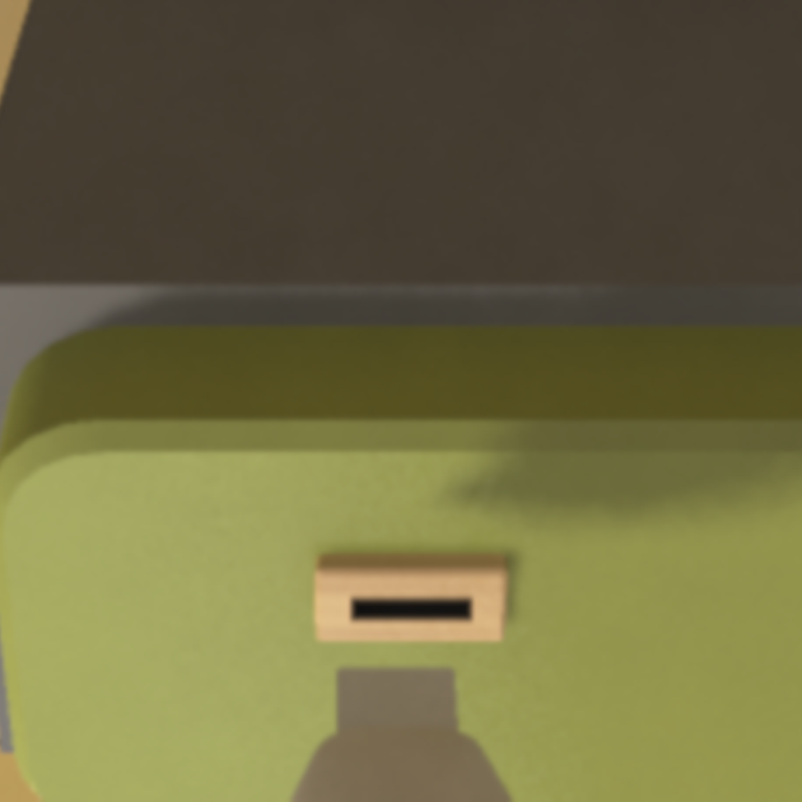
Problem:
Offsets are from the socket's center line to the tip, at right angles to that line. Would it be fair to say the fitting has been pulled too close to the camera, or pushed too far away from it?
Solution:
pulled
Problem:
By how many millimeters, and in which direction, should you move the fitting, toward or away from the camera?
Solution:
5.9 mm away from the camera
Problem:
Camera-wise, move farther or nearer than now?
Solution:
Farther
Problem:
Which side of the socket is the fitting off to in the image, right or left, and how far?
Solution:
Left, 1.4 mm
